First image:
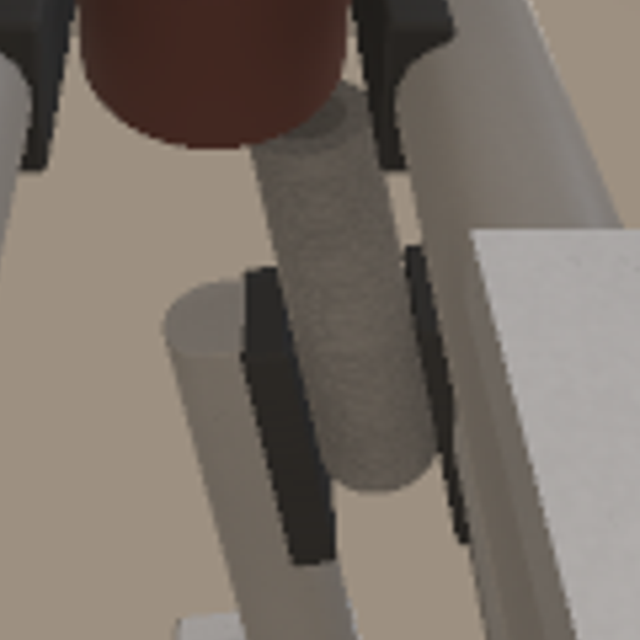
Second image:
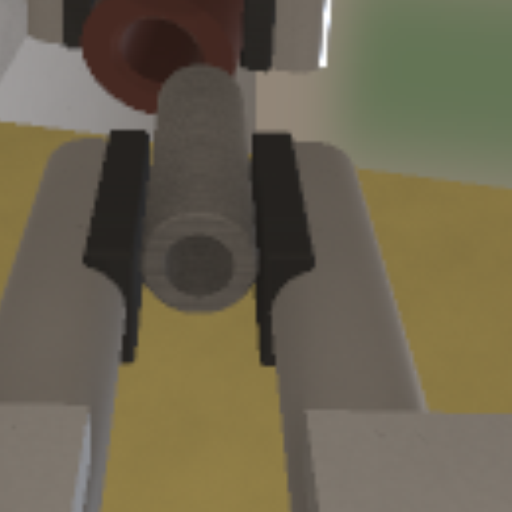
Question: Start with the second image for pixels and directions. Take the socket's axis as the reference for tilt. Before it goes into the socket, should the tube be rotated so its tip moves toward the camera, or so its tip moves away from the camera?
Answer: It should be rotated so its tip moves toward the camera.
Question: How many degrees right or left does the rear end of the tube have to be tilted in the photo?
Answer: 6° left.
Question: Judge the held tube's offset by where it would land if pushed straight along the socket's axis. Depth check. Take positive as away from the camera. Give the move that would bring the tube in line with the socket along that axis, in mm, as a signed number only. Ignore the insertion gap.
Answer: +3.4
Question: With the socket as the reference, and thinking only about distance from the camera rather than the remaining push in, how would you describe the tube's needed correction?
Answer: Further from the camera
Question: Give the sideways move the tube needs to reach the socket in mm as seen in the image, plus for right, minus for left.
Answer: -9.5 mm
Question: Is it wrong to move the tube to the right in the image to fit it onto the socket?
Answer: Yes
